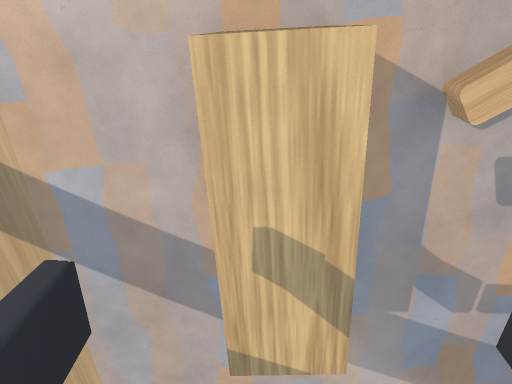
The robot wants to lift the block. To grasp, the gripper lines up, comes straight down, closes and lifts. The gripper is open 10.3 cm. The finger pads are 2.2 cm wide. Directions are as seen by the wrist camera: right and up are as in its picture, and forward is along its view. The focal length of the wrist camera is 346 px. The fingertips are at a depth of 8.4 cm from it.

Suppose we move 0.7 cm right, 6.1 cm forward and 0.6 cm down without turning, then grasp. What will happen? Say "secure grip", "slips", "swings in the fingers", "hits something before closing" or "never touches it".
never touches it
